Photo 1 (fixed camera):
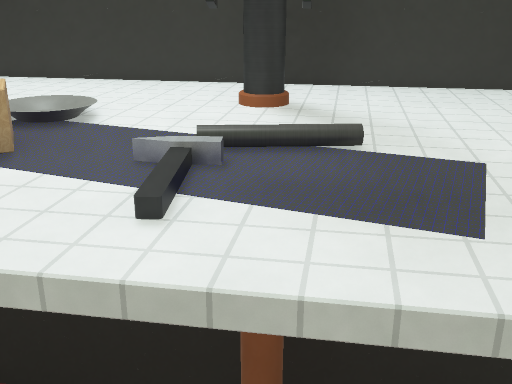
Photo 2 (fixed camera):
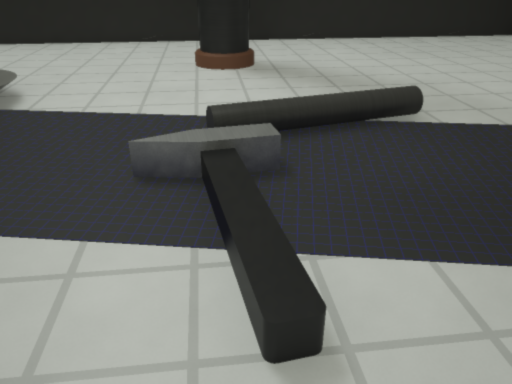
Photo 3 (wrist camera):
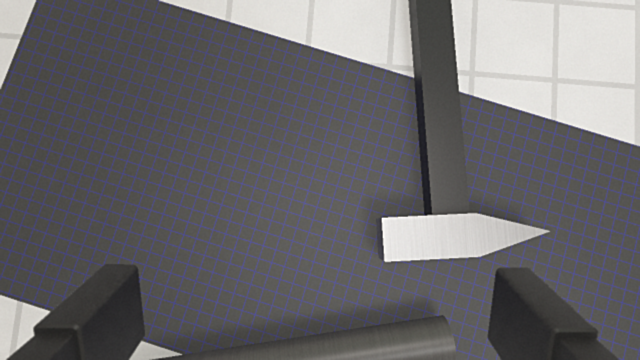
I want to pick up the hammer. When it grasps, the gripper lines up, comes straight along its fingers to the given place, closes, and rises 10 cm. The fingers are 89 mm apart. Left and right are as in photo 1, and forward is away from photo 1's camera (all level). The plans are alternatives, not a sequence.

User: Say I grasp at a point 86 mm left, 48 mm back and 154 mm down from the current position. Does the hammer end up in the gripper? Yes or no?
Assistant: Yes

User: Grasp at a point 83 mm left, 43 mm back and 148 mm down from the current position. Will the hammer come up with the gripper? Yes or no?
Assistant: Yes

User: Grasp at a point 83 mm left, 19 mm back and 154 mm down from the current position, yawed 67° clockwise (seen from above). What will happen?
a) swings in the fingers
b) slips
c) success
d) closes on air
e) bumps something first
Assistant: e

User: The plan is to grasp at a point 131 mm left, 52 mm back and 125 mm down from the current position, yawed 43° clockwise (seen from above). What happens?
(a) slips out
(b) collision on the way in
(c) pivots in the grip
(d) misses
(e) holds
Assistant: d

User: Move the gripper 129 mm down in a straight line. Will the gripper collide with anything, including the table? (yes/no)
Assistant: no

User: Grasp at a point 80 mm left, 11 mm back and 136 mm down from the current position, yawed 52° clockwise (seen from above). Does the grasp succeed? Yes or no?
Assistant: No

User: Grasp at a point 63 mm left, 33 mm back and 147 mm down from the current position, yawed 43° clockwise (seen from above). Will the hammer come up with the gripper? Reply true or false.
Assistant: false

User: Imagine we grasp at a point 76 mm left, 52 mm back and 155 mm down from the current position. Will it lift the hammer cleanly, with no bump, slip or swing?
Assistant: Yes
